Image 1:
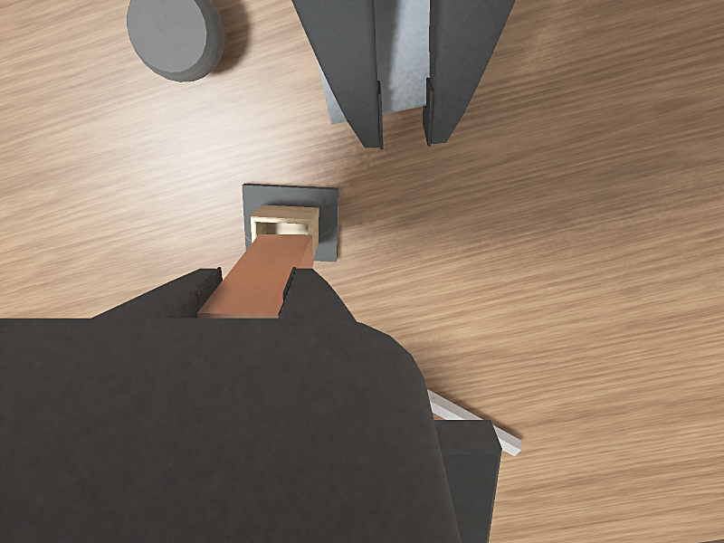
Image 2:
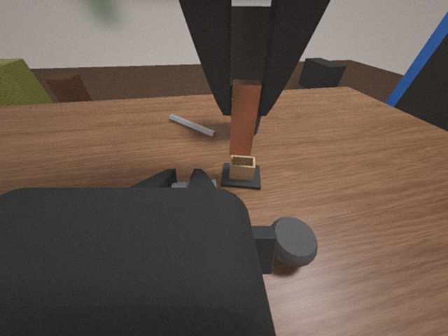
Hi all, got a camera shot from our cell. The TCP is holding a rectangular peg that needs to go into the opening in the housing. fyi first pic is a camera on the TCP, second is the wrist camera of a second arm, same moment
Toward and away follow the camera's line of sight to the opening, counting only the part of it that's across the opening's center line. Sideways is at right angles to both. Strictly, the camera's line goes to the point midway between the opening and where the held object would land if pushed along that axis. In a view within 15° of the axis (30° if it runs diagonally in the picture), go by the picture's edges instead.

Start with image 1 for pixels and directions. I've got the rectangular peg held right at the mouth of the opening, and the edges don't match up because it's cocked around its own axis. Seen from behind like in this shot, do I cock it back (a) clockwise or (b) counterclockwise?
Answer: a
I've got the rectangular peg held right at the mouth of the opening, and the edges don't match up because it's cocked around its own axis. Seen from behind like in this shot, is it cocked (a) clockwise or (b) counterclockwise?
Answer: b
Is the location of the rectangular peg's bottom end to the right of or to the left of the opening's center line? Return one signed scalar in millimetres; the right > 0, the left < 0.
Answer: 3.2
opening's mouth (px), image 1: [282, 238]
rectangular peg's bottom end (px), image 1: [286, 249]
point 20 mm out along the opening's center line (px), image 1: [269, 258]
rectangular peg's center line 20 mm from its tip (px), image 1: [274, 272]
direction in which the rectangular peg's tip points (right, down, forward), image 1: [0.03, -0.38, 0.93]
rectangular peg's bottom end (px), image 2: [239, 151]
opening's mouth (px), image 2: [242, 160]
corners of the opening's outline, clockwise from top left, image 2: [232, 156], [253, 157], [253, 166], [232, 164]
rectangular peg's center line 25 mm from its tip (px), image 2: [242, 125]
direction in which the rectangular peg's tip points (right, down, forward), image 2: [-0.02, 0.73, 0.69]
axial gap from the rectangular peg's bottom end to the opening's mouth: 10.2 mm
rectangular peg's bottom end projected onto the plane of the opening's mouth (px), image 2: [238, 160]
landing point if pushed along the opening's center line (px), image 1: [291, 239]
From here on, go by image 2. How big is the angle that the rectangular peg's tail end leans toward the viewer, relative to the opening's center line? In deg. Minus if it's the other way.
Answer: 0
